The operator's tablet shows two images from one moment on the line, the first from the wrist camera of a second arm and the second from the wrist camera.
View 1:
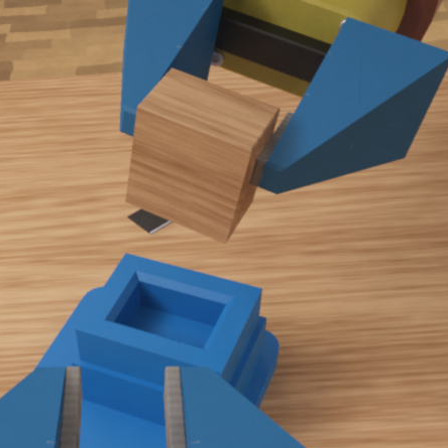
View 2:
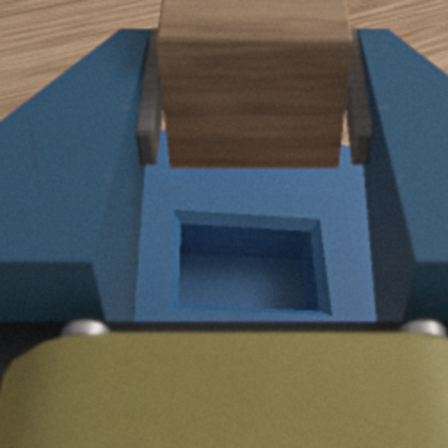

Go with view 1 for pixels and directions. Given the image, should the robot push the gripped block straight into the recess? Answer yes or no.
No. Swing the gripped block's top 8.9° to the left and 3.6° away from the viewer, pivoting on its leading end. Turn it 2.6° anticlockwise, as seen from its top. Shift the gripped block 6 mm to the left and 2 mm away from the viewer. Then push it straight in.
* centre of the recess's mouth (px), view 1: x=170, y=308
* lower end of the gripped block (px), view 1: x=189, y=202
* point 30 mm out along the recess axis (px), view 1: x=168, y=231
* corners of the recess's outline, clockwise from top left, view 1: x=139, y=276, x=226, y=299, x=203, y=343, x=113, y=317
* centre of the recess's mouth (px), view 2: x=249, y=260
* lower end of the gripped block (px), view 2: x=254, y=128
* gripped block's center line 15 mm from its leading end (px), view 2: x=254, y=66
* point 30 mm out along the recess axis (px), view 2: x=275, y=169
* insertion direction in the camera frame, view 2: [-0.17, 0.75, 0.64]
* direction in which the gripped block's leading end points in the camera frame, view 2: [0.00, 0.75, 0.66]
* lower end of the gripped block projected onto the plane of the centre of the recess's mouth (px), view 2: x=221, y=260
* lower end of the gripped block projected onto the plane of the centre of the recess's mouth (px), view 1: x=188, y=313
